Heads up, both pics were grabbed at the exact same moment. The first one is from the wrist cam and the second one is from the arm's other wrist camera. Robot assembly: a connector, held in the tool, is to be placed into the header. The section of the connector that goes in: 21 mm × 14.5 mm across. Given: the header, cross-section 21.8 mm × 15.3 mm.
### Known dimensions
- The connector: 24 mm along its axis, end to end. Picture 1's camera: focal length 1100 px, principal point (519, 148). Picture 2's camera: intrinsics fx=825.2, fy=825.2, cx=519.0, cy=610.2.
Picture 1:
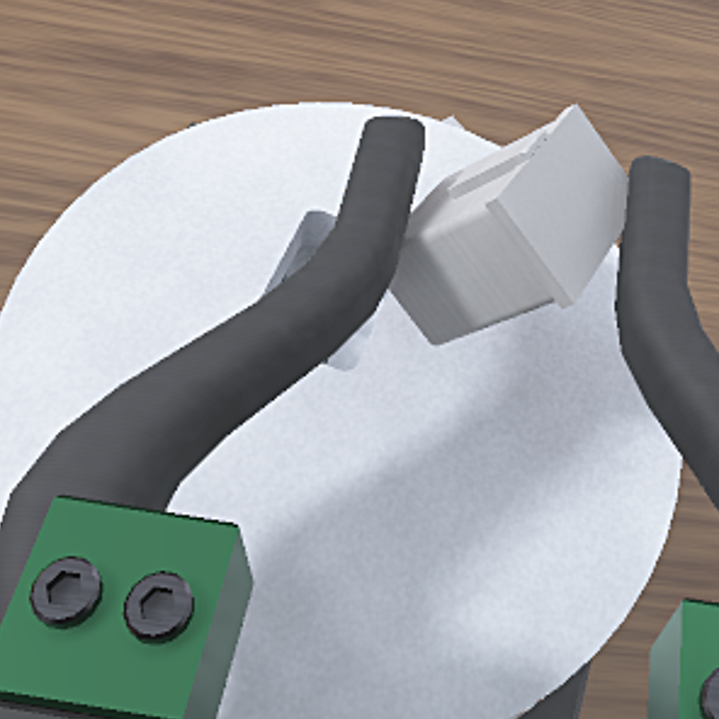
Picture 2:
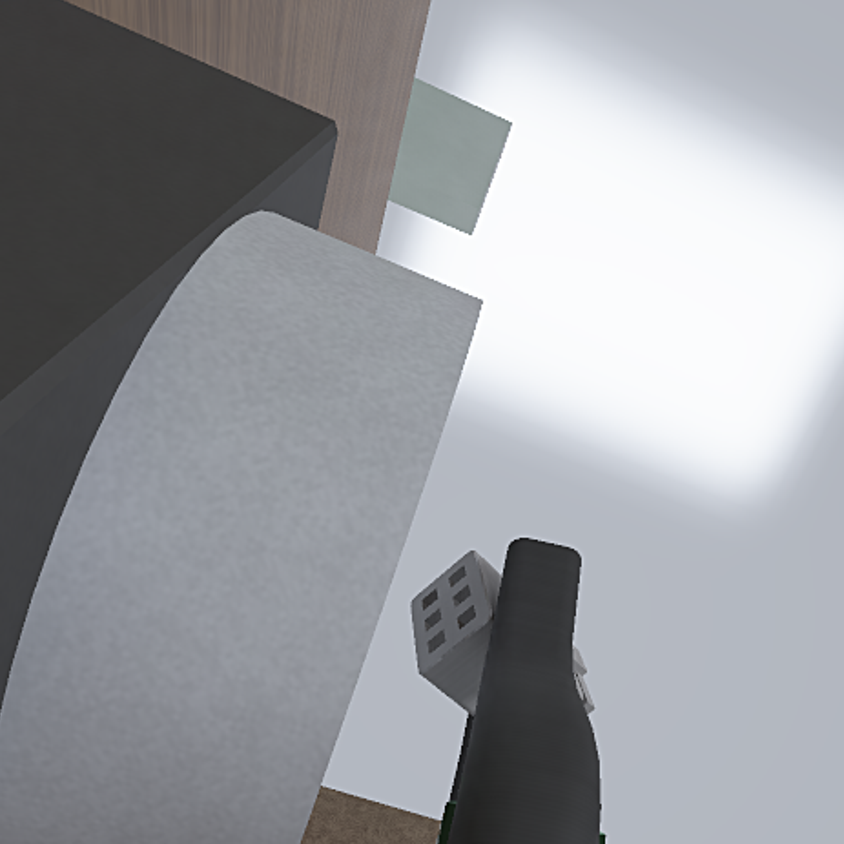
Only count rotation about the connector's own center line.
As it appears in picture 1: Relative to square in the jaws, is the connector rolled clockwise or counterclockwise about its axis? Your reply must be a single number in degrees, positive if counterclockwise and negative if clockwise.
-26
